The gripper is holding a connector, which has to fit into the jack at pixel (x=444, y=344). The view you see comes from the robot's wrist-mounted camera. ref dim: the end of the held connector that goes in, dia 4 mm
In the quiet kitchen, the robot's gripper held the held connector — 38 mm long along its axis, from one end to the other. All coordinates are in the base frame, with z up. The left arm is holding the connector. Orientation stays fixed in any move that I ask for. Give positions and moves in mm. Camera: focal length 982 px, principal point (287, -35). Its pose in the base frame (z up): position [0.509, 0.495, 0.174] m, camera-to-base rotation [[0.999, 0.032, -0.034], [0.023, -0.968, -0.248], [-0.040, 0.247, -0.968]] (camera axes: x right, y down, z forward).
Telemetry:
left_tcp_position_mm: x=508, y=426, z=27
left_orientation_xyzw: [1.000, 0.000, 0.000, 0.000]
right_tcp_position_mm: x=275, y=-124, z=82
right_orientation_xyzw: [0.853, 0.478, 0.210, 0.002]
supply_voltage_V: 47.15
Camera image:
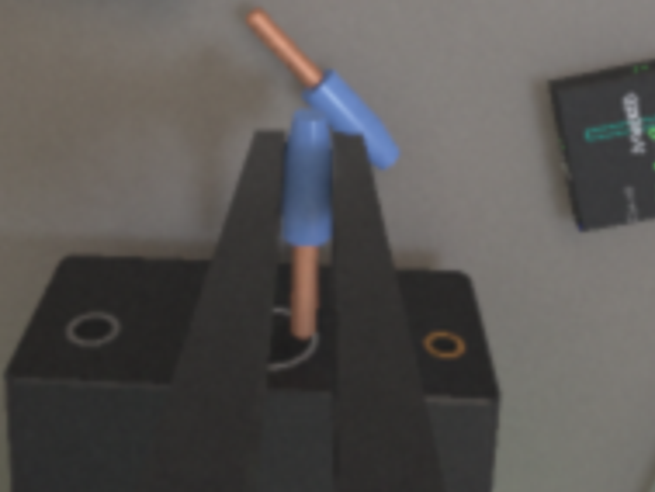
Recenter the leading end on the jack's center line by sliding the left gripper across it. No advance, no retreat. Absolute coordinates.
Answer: x=531, y=426, z=24
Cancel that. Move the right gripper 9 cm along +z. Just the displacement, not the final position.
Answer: x=0, y=0, z=90
